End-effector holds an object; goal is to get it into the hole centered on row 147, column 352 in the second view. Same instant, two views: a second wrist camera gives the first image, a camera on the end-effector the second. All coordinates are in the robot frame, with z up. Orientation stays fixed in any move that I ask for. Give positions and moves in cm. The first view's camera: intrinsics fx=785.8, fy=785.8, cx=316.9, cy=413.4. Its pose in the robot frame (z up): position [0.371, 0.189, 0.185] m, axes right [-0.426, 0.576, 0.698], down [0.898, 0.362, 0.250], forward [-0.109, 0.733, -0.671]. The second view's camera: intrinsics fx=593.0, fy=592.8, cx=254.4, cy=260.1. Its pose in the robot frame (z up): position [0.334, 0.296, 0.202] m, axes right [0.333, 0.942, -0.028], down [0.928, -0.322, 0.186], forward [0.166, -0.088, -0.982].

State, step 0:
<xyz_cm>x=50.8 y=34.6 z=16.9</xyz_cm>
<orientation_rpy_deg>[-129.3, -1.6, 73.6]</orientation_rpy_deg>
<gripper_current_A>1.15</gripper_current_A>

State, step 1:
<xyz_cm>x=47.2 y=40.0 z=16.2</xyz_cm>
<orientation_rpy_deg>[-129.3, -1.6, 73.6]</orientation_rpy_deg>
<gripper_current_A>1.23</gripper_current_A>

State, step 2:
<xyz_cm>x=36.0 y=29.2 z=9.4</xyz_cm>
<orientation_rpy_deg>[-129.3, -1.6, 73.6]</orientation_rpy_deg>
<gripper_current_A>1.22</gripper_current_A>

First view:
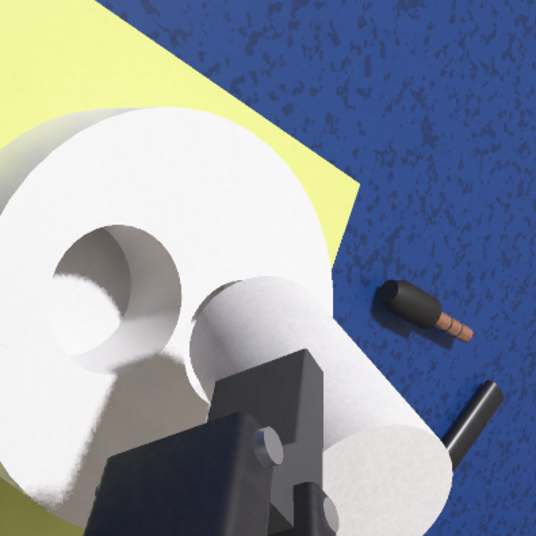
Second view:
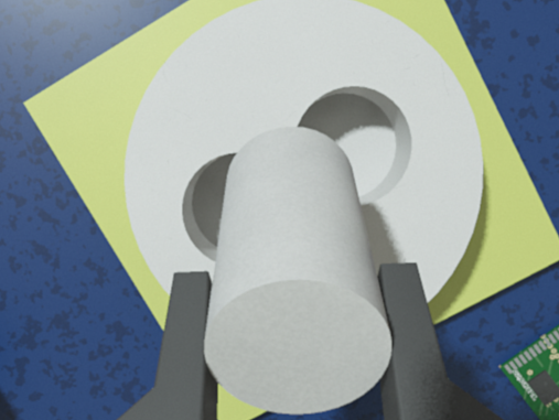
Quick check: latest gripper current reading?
1.22 A
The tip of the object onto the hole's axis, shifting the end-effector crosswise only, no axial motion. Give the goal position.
x=35.7 y=31.2 z=9.4
